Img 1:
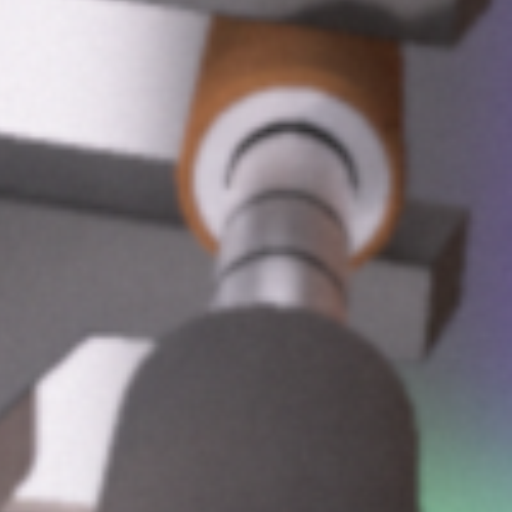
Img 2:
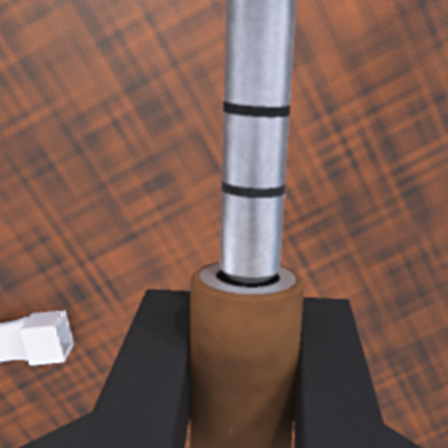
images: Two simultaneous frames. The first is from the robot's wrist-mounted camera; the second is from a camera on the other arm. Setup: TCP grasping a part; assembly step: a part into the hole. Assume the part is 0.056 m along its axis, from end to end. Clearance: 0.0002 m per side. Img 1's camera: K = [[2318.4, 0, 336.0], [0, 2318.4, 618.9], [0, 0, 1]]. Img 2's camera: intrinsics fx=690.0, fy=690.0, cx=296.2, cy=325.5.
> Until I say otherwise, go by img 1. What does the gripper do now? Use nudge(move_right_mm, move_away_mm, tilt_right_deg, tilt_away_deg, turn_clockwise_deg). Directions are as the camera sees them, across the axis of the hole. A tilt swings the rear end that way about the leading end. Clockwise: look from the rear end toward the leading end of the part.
nudge(0.0, -0.2, 0, 0, 0)
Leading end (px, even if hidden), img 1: (291, 187)
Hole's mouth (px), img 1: (291, 183)
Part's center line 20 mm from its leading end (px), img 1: (276, 344)
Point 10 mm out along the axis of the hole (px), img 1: (285, 255)
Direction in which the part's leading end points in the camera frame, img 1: [0.02, -0.51, 0.86]
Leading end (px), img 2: (249, 275)
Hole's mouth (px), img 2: (248, 276)
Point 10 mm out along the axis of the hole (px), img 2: (251, 182)
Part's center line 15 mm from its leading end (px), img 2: (255, 129)
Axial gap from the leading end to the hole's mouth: 0.2 mm
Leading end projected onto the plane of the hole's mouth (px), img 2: (249, 276)
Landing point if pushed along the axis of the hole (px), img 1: (291, 186)
